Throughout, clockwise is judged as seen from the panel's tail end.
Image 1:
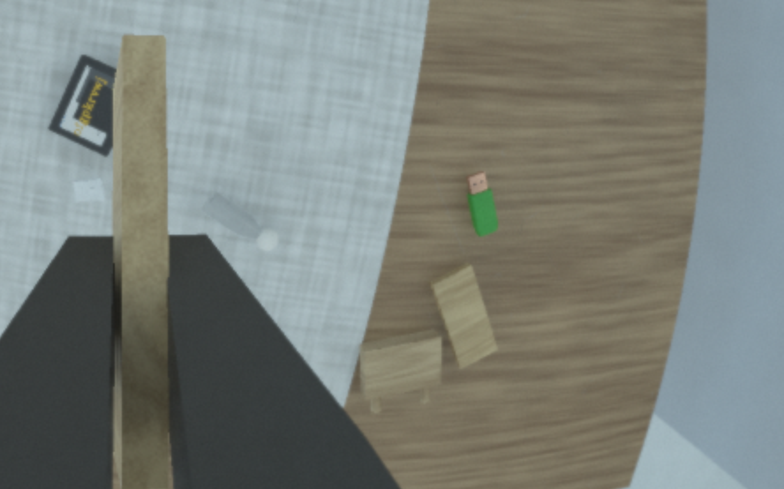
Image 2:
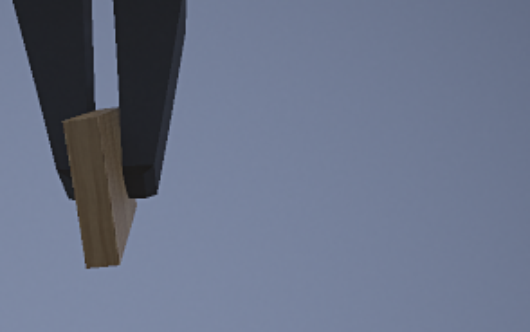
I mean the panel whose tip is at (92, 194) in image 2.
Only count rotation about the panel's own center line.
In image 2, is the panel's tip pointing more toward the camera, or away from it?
Toward
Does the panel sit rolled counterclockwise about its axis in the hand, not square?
No
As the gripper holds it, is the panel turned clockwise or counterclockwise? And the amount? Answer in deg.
4° clockwise
